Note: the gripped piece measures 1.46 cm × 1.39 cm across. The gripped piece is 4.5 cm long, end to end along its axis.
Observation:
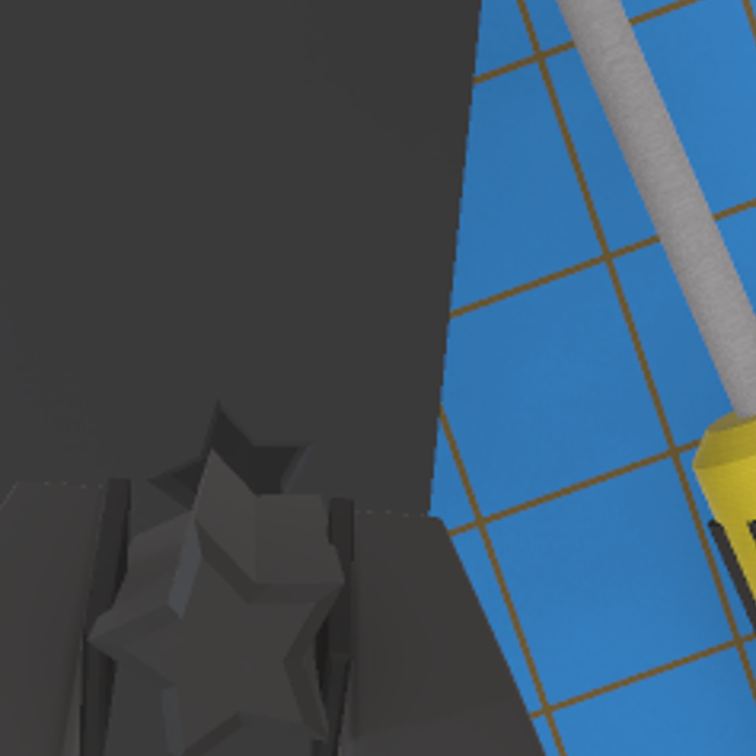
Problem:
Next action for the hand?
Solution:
It's lined up and straight, so guide it straight in.
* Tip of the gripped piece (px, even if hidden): (234, 543)
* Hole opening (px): (237, 488)
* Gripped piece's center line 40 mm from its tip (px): (226, 638)
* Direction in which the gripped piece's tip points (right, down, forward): [0.00, -0.15, 0.99]

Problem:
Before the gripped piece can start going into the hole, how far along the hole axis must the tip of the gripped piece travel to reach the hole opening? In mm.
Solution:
Can't tell exactly when looking along the axis: probably 35 to 56 mm. A look from the side would help.
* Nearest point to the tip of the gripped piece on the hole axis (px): (234, 543)
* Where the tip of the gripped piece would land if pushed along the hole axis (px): (237, 489)
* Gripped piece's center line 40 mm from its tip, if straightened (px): (228, 634)
